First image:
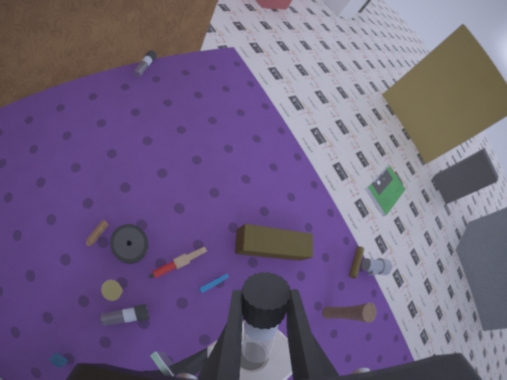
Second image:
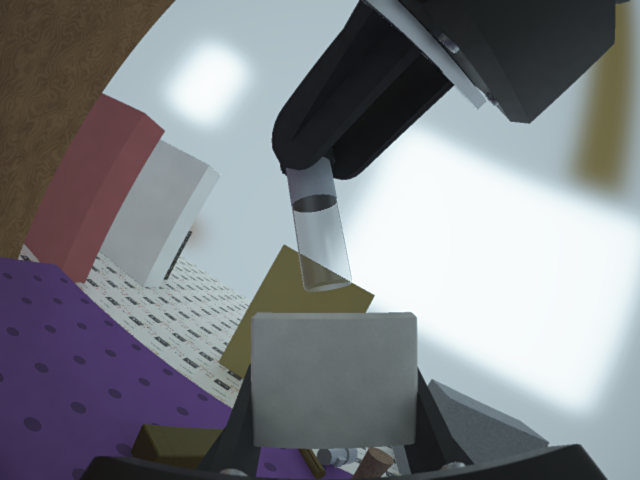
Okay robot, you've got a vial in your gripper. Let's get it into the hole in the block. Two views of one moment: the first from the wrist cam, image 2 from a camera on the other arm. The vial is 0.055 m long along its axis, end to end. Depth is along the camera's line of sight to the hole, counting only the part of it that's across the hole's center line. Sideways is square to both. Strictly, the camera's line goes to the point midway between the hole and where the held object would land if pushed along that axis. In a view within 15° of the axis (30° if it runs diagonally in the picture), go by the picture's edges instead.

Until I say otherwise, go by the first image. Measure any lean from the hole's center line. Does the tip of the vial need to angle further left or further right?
Further left
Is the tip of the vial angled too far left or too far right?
Too far right
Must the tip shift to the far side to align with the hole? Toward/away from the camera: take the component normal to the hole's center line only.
No
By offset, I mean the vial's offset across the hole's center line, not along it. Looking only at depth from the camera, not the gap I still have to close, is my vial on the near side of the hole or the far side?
It's on the far side.
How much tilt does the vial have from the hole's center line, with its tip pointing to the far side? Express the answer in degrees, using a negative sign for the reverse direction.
-6
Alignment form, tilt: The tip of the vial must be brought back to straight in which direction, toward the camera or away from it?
The tip must be brought back 6° away from the camera.
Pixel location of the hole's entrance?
(250, 355)
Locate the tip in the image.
(256, 351)
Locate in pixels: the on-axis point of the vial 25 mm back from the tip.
(260, 329)
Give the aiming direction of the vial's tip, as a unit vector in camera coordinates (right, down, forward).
[-0.06, 0.86, 0.51]
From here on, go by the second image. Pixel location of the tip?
(328, 287)
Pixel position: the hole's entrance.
(325, 313)
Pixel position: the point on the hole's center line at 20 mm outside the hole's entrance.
(324, 246)
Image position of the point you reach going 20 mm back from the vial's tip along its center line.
(318, 224)
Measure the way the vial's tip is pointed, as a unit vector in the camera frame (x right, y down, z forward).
[0.16, 0.95, -0.26]
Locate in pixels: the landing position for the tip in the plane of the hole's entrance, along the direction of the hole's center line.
(328, 313)
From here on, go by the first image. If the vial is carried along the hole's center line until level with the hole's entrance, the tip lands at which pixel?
(254, 355)
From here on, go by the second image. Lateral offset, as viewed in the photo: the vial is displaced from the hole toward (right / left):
Right
